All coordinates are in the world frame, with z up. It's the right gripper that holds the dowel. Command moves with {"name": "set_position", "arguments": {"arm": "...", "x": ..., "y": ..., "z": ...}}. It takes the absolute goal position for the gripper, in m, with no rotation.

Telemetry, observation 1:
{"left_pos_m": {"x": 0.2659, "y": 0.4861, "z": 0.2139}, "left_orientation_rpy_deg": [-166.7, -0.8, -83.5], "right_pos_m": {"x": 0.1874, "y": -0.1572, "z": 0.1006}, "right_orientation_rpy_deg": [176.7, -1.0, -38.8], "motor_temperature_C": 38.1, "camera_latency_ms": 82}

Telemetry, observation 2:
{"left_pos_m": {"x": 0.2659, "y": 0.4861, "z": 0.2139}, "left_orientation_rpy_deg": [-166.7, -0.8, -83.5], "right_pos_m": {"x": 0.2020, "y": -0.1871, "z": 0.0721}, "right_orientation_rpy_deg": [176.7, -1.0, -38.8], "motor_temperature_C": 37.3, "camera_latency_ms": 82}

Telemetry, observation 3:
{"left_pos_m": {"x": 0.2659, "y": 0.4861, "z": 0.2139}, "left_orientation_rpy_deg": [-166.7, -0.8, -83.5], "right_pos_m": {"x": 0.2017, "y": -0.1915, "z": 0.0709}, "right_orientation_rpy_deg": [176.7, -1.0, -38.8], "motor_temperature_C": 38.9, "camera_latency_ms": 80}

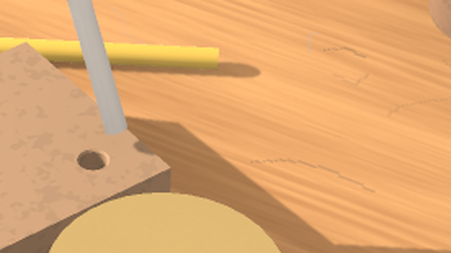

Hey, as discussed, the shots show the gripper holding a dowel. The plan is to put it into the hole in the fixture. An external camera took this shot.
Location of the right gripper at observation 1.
{"x": 0.1874, "y": -0.1572, "z": 0.1006}
